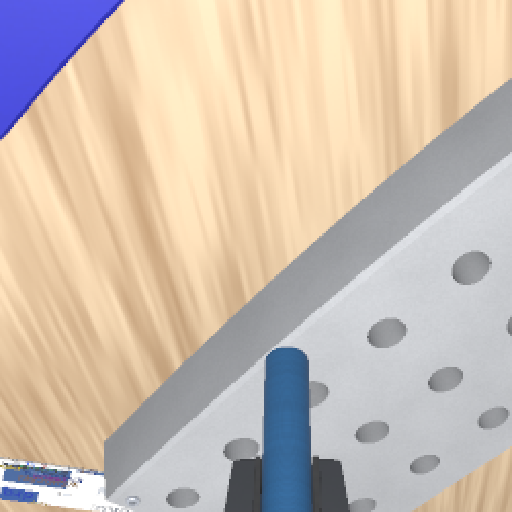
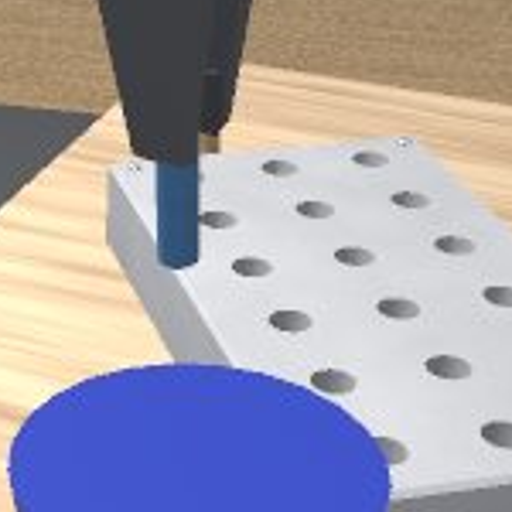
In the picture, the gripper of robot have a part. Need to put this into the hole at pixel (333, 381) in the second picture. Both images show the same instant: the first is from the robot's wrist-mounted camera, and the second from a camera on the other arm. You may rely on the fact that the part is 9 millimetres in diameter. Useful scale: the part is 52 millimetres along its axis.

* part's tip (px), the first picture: (287, 362)
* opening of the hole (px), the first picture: (241, 449)
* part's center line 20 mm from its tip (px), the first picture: (287, 437)
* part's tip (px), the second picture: (178, 256)
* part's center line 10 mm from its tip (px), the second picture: (178, 216)
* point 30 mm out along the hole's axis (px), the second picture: (353, 246)
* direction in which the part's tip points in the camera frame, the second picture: [0.09, 0.69, 0.72]
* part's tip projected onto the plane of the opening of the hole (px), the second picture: (175, 306)
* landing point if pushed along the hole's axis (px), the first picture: (277, 324)
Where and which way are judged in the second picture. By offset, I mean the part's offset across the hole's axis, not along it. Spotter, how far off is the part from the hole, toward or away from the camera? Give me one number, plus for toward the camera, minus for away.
-25 mm
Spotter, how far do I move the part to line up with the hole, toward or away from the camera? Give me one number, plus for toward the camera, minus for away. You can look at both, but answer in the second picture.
+25 mm
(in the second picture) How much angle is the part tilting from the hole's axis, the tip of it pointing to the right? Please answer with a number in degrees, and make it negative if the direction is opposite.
3.4
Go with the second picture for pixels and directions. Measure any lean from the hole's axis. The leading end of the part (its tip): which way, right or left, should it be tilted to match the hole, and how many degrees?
Left, 3.4°
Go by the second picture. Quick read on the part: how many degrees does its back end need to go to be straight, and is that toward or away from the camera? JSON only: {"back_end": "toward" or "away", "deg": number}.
{"back_end": "away", "deg": 9.2}
